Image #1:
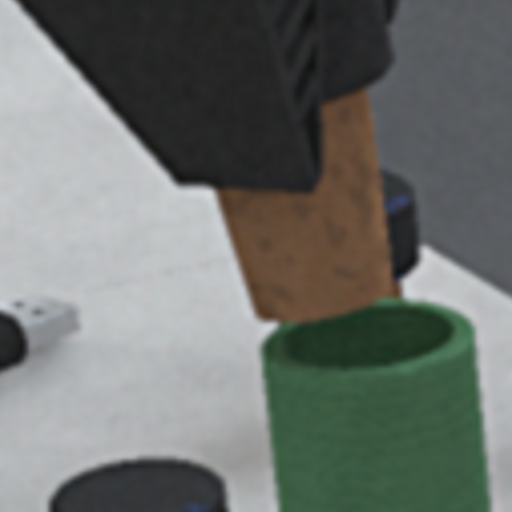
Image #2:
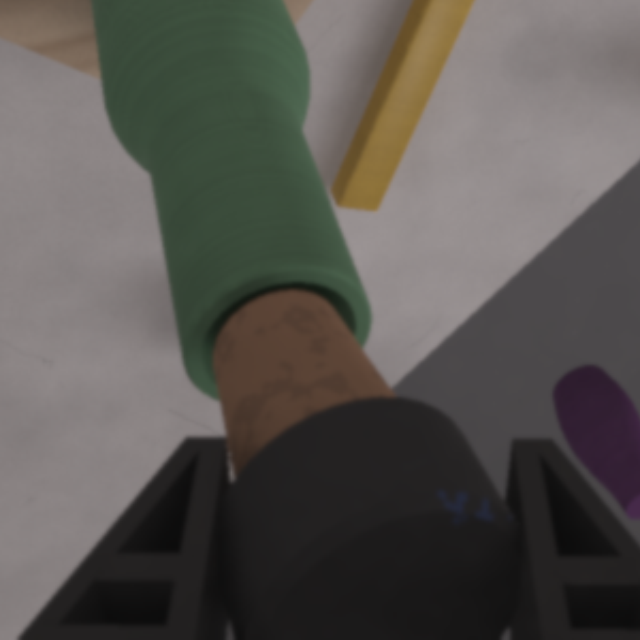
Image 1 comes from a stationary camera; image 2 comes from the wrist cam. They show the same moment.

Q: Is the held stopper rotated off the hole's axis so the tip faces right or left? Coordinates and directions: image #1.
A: Right
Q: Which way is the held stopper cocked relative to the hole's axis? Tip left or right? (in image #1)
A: Right
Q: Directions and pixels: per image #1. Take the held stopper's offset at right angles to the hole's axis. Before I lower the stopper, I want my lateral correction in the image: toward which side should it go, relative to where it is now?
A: The right.
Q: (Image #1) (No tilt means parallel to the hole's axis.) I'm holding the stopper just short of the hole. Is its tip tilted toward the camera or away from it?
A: Toward the camera.
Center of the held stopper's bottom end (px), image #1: (324, 300)
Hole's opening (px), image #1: (367, 336)
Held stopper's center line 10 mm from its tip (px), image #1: (303, 206)
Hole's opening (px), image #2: (280, 341)
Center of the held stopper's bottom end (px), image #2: (278, 347)
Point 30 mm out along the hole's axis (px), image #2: (350, 592)
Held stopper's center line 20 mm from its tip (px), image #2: (336, 485)
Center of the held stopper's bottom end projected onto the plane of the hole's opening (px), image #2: (270, 318)
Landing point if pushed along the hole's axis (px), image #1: (328, 339)
